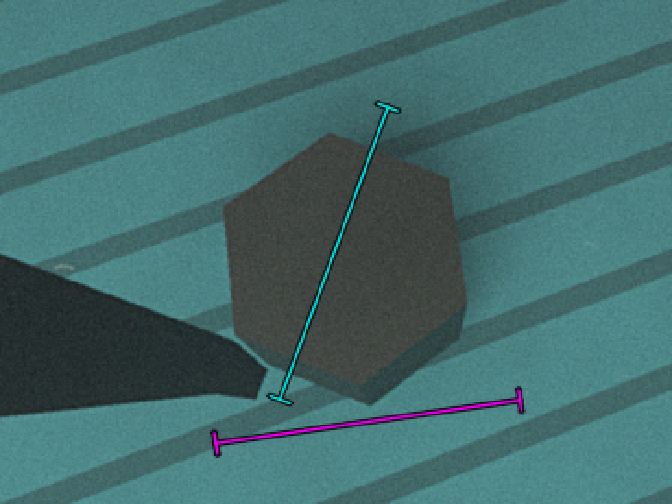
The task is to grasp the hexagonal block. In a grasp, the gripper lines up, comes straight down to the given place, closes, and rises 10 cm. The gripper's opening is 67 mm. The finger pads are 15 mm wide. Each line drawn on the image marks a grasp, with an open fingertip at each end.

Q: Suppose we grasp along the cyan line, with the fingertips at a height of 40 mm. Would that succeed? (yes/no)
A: no
